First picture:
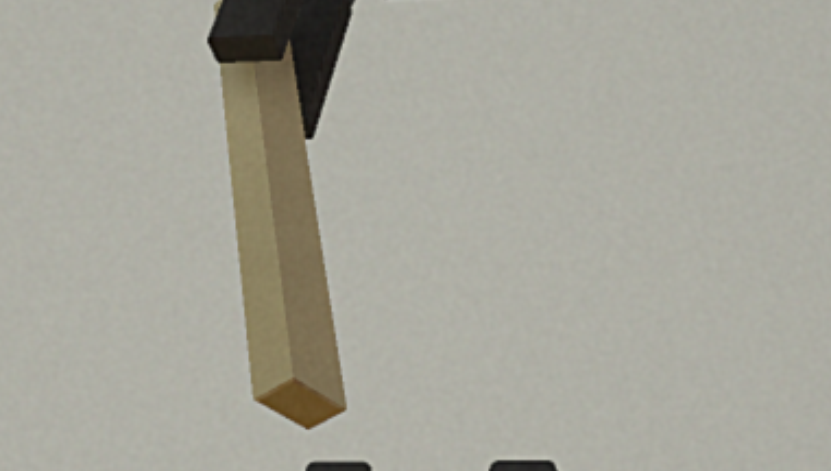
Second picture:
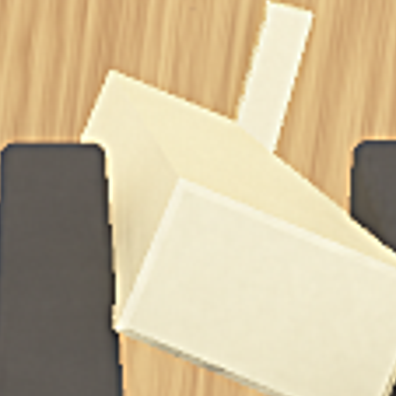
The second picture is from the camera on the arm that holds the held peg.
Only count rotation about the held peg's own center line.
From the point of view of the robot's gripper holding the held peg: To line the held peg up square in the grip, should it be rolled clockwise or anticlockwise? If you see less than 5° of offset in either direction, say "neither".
anticlockwise

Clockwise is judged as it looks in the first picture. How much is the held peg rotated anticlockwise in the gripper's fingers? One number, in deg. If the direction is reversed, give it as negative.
23

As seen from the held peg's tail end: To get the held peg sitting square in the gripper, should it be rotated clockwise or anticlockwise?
anticlockwise

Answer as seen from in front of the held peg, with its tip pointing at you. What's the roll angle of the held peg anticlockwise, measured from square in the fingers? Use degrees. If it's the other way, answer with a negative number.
23
